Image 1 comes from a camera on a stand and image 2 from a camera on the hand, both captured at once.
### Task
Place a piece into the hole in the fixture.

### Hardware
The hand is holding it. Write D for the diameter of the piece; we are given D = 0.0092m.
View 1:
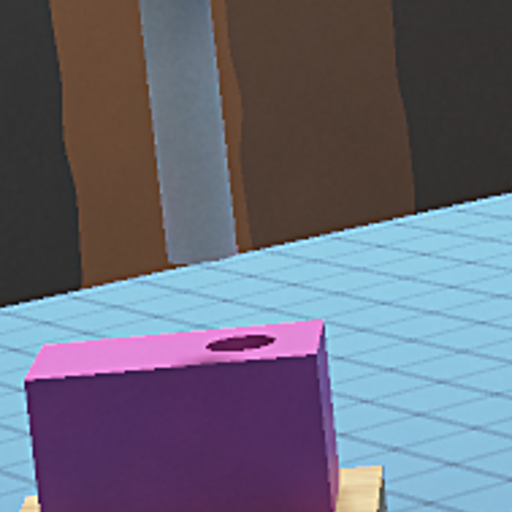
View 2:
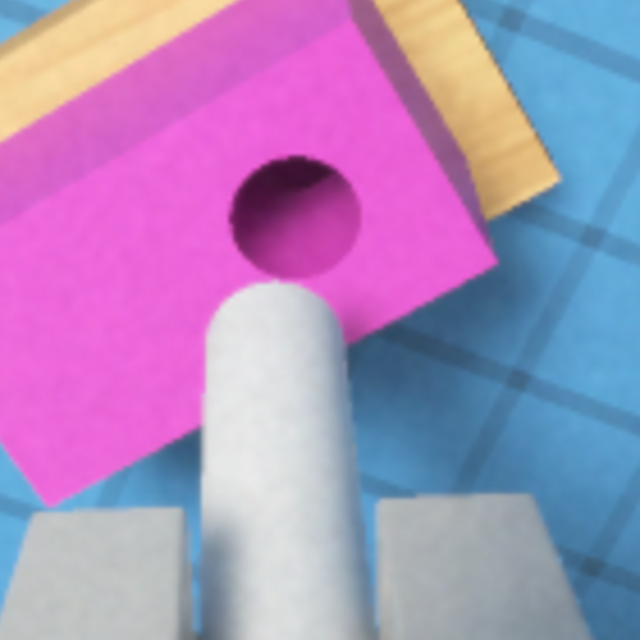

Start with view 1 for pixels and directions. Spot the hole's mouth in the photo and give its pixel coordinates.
(241, 343)
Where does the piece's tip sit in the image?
(202, 256)
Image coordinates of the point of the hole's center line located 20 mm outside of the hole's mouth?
(224, 195)
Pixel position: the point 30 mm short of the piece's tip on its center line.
(177, 30)
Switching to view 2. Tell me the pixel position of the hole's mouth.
(295, 218)
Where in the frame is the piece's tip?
(274, 345)
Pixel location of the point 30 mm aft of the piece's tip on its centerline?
(284, 576)
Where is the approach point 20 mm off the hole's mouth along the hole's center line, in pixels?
(303, 334)
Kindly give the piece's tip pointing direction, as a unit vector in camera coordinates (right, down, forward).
[0.02, -0.44, 0.90]
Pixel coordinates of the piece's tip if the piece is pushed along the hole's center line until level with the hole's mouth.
(271, 272)
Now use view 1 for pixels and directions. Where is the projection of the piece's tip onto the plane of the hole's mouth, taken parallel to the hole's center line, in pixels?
(213, 350)
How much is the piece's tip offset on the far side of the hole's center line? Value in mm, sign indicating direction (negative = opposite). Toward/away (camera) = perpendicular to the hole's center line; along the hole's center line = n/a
-2.3
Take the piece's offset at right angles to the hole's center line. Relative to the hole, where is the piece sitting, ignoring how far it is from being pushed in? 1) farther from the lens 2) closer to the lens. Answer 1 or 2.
2
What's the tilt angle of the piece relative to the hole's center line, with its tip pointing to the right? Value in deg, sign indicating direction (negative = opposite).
0
